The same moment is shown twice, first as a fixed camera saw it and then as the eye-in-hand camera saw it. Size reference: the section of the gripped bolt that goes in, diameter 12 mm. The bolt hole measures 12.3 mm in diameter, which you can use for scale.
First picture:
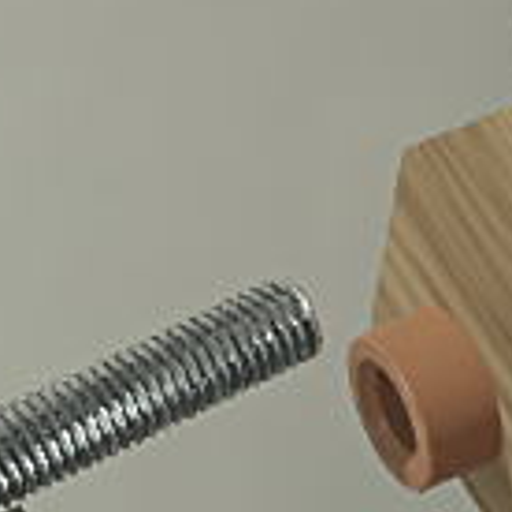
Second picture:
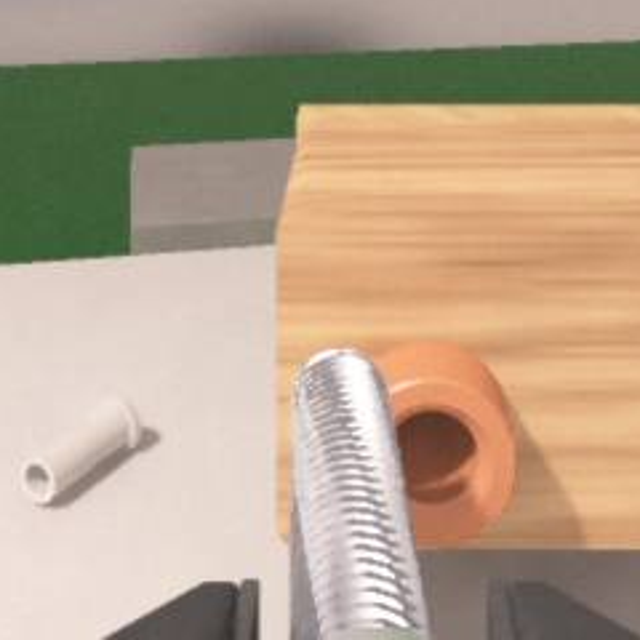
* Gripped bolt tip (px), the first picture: [298, 315]
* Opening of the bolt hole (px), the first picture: [387, 415]
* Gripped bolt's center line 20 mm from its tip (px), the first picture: [166, 379]
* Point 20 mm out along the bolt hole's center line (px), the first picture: [253, 473]
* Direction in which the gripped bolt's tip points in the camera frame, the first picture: [0.82, -0.39, 0.42]
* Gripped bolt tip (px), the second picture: [339, 395]
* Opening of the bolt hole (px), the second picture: [432, 465]
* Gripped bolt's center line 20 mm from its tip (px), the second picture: [346, 484]
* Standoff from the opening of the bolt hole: 8.2 mm
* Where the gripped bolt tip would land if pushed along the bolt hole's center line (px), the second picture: [341, 364]
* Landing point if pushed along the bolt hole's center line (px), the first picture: [353, 292]

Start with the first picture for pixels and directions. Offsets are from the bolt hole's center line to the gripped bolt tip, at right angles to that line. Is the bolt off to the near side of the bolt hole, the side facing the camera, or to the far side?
near

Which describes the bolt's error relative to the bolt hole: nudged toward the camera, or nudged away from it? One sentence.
It's nudged toward the camera.

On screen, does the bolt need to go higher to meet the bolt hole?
No

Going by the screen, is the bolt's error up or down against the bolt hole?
The error is up on the screen.

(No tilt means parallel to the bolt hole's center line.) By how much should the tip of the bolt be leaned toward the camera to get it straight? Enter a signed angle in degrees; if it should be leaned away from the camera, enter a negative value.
3°

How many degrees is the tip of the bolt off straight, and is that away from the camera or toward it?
3°, away from the camera

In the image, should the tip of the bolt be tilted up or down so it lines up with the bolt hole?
down

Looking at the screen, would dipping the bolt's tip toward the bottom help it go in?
Yes

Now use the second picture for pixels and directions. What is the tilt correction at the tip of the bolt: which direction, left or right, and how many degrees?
Right, 4°

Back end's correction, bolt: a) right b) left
b
